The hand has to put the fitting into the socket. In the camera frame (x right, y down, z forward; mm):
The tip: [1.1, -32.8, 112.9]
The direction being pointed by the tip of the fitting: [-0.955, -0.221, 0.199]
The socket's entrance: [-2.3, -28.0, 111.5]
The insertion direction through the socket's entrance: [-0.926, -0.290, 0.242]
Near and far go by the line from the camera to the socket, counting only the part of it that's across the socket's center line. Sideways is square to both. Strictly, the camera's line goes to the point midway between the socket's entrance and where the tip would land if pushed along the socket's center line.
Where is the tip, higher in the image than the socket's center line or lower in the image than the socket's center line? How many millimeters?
Higher, 5 mm

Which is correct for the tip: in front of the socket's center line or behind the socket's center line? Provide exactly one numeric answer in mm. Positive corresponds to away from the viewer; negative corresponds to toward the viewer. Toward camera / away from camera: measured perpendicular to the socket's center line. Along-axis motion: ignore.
3

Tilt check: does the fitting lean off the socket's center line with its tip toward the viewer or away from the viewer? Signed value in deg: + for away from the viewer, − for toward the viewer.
-4

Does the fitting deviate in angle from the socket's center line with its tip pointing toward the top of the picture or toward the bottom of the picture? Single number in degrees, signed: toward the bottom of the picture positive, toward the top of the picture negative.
3
